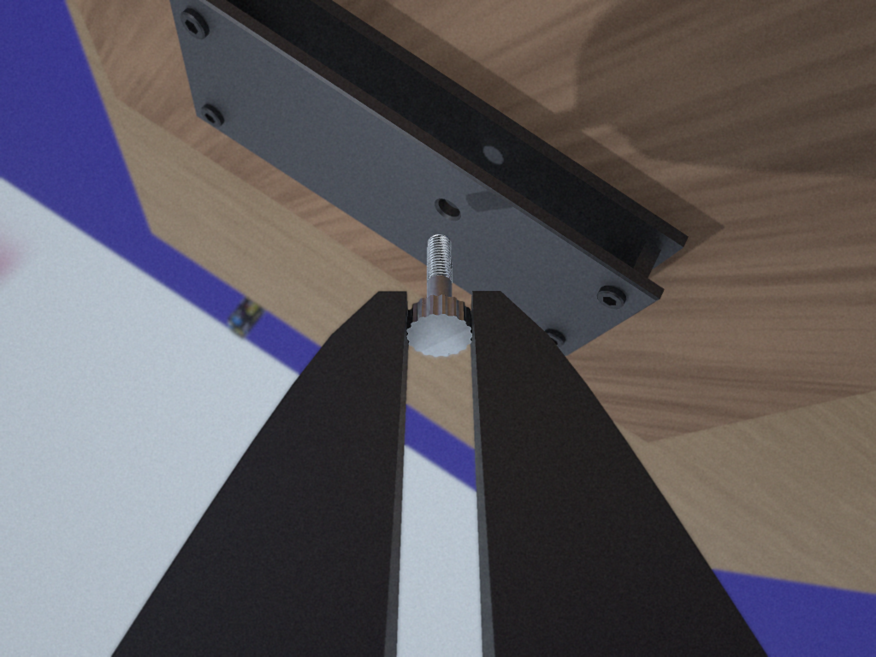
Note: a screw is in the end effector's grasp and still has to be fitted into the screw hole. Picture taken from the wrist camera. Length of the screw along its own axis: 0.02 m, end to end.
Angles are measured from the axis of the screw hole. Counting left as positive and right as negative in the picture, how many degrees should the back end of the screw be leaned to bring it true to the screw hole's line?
21°
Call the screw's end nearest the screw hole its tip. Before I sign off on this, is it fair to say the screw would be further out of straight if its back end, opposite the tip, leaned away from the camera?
No
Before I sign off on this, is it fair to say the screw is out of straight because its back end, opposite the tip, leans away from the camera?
No
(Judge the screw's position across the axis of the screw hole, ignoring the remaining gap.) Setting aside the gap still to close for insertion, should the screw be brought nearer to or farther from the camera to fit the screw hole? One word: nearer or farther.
farther
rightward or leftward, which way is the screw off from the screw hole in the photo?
rightward
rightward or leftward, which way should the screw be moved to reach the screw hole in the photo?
leftward
